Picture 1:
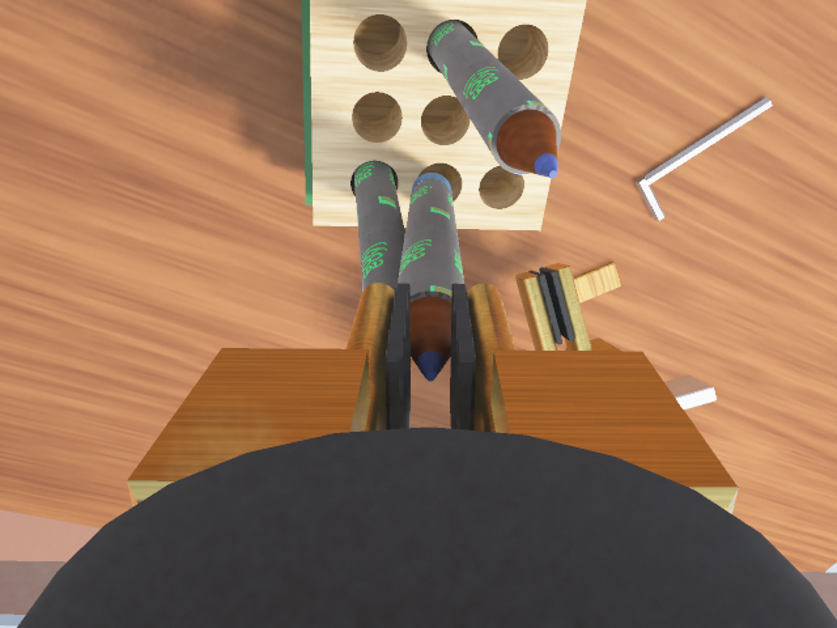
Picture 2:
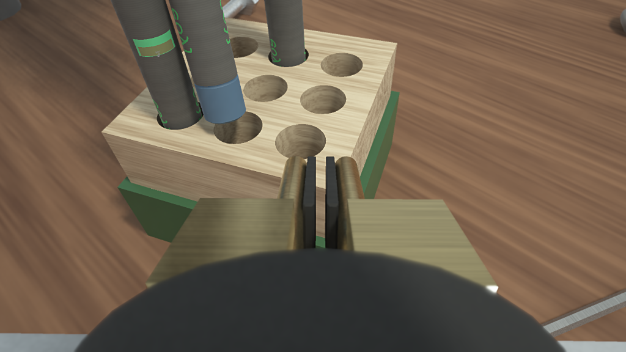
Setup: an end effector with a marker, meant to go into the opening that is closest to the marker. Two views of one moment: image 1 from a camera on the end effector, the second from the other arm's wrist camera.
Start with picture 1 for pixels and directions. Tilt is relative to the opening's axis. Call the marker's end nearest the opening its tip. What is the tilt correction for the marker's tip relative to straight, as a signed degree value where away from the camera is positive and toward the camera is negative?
-13°
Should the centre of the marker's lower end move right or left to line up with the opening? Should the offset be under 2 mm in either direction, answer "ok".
Right
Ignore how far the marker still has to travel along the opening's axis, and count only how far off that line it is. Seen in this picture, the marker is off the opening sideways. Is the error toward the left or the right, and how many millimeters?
Toward the left, 3.5 mm
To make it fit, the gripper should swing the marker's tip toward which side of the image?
Left
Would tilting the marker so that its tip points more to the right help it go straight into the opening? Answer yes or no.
no
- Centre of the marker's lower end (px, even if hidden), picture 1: (431, 192)
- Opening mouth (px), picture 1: (439, 185)
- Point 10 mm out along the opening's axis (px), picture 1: (442, 195)
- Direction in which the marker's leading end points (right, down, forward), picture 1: [0.02, -0.38, 0.92]
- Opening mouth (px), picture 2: (238, 126)
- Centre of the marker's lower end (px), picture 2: (226, 115)
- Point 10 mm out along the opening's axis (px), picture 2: (233, 105)
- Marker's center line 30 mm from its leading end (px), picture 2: (203, 30)
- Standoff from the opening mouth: 5.2 mm
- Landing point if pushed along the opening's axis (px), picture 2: (228, 126)
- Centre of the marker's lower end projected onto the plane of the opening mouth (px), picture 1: (429, 186)
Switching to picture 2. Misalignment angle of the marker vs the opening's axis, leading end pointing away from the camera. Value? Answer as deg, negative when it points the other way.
-13
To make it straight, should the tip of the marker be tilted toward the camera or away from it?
The tip should be tilted 13° away from the camera.
